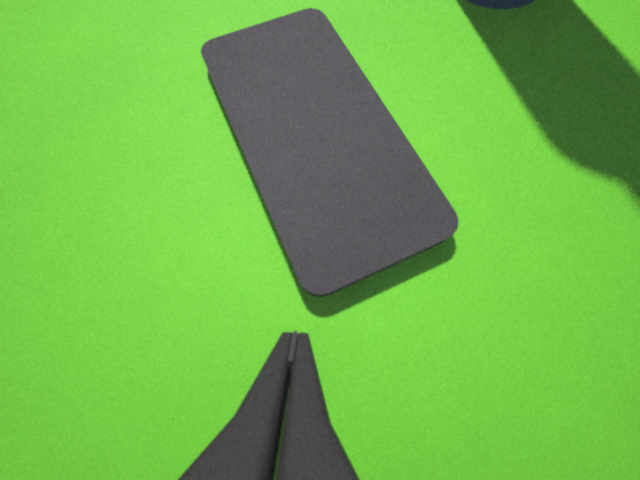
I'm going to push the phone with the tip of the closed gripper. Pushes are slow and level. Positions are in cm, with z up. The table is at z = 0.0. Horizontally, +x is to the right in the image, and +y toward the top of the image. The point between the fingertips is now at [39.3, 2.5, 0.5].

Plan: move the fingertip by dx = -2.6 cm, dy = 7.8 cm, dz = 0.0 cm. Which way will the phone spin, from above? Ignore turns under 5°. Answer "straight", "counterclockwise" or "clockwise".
straight

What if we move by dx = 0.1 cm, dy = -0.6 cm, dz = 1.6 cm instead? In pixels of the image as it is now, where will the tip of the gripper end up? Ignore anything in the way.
[294, 366]

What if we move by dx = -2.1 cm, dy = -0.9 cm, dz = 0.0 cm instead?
[239, 371]

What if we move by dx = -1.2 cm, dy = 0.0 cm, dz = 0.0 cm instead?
[263, 344]
